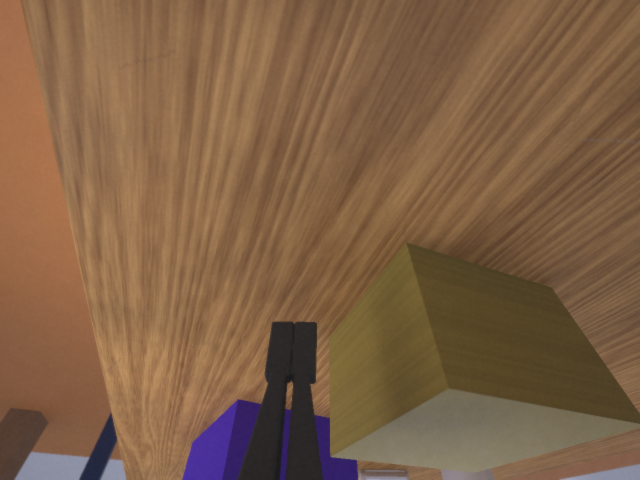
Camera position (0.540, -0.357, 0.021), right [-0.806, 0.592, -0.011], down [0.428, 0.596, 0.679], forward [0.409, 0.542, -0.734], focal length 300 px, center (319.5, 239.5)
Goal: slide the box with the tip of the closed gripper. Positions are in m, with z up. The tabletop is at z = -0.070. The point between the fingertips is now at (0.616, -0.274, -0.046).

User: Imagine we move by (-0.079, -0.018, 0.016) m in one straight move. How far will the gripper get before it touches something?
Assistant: All the way
